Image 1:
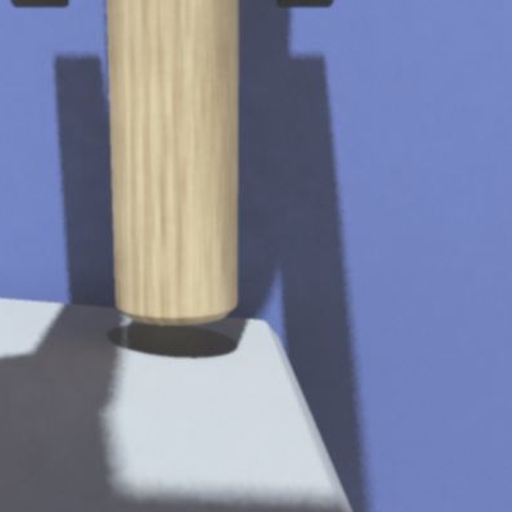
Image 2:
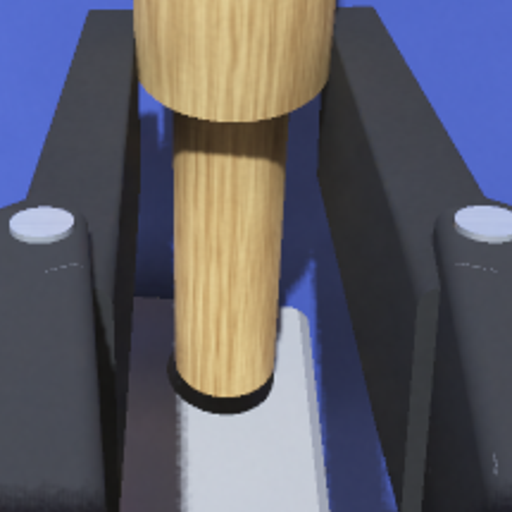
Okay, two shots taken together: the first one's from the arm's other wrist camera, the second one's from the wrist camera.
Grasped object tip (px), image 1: (176, 312)
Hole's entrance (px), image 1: (172, 339)
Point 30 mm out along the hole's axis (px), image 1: (197, 56)
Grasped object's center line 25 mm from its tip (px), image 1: (173, 71)
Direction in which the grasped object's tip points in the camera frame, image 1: [0.00, 0.96, 0.27]
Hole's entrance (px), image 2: (220, 372)
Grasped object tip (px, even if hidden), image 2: (224, 363)
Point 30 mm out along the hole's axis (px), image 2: (247, 205)
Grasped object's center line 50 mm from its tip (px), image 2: (232, 52)
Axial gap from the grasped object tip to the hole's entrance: 3 mm
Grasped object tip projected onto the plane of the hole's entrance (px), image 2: (221, 381)
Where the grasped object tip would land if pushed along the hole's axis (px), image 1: (173, 343)
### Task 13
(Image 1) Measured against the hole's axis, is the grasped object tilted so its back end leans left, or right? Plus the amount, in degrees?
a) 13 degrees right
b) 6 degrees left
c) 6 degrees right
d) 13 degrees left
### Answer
b
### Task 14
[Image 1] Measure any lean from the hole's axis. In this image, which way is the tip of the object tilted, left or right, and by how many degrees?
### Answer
Right, 6 degrees
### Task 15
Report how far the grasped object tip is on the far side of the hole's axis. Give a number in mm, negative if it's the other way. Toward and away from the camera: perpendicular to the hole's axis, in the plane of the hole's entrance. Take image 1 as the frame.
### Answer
-1
